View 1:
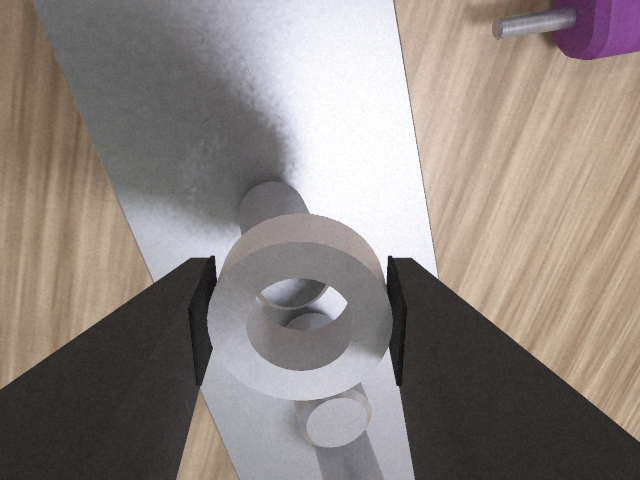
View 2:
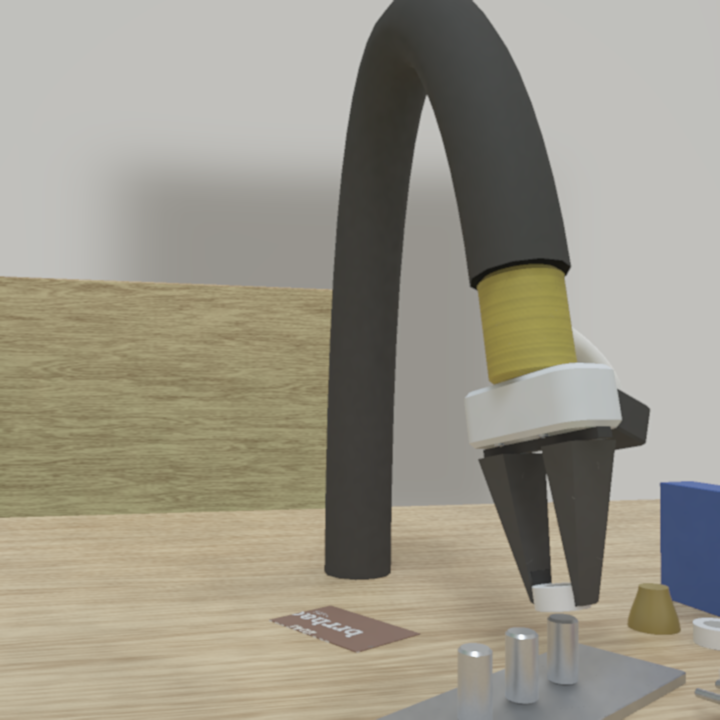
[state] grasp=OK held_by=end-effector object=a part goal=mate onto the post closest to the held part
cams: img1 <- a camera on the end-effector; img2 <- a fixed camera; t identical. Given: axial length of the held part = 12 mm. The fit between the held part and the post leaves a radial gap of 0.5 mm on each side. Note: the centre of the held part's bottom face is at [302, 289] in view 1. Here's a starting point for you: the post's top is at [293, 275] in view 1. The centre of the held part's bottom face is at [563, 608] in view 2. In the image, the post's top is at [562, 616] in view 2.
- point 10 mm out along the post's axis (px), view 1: [302, 304]
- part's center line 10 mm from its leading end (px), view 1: [300, 320]
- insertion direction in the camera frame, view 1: [-0.20, -0.40, 0.90]
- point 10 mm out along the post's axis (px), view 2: [562, 597]
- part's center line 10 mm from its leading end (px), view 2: [560, 588]
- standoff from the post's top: 4.4 mm
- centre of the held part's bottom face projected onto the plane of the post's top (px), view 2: [563, 617]
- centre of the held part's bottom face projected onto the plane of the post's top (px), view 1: [298, 277]
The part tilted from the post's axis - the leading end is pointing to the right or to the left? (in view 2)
right
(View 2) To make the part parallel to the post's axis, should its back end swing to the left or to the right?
right
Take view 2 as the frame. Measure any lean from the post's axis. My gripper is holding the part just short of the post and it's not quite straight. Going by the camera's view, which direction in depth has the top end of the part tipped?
Away from the camera
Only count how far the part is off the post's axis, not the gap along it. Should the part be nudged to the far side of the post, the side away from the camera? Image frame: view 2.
Yes
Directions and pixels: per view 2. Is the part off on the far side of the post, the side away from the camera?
No
